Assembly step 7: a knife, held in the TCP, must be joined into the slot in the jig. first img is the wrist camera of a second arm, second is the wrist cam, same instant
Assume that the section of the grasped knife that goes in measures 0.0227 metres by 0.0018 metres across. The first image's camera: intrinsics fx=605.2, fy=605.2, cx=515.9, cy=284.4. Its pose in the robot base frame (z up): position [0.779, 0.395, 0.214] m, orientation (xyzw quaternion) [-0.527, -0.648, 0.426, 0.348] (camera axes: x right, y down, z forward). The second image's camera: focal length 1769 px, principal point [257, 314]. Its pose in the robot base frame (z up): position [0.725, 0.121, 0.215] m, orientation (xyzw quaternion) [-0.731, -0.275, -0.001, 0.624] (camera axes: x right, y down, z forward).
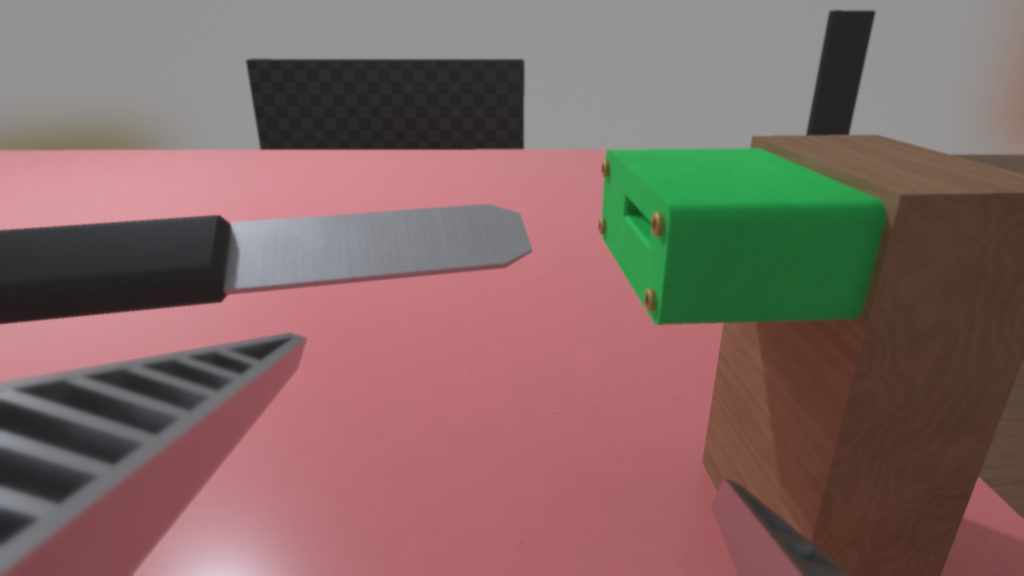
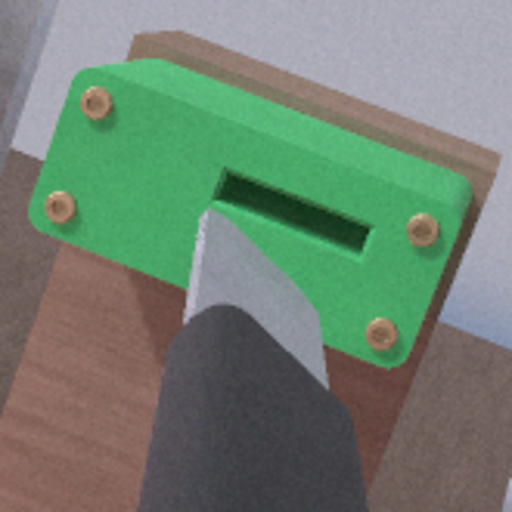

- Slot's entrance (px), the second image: [293, 214]
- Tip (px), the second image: [259, 253]
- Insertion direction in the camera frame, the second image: [0.16, -0.17, 0.97]
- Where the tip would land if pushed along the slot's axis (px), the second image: [287, 229]
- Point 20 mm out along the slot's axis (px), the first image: [561, 221]

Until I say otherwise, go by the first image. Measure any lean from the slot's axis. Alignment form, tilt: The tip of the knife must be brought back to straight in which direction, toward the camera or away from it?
The tip must be brought back 9° toward the camera.

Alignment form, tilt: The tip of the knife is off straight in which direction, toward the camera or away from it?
The tip is off straight by 9° away from the camera.

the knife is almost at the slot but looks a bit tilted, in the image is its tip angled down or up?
its tip is angled up.

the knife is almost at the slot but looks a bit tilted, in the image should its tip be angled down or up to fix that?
its tip should be angled down.
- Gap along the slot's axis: 29 mm
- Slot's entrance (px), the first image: [636, 220]

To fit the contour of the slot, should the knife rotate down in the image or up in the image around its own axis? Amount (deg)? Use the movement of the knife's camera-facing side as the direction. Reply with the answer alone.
25 degrees up
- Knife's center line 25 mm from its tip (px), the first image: [430, 240]
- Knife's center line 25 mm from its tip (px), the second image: [260, 291]
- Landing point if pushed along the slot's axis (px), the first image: [635, 230]

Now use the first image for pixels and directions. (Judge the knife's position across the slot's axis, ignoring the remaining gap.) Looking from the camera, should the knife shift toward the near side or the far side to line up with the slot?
Near side
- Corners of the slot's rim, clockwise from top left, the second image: [226, 172], [370, 229], [359, 256], [216, 200]
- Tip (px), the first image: [526, 232]

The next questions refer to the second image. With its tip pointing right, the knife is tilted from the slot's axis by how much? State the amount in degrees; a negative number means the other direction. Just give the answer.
-9
